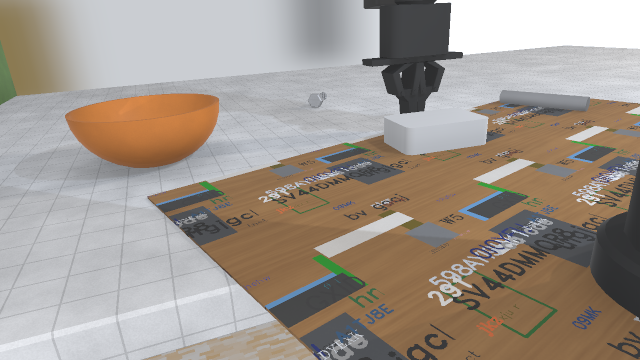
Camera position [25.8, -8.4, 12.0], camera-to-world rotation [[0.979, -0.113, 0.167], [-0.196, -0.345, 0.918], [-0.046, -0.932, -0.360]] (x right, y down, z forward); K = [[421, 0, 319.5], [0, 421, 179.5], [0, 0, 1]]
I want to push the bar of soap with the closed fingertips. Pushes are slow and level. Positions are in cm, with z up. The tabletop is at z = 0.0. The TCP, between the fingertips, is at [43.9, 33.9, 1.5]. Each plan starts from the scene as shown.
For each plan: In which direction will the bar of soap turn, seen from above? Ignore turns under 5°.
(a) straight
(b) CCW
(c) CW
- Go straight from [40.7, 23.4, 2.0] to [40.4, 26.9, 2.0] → c
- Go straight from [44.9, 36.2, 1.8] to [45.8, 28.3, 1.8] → c
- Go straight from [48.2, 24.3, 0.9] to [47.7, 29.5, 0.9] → b
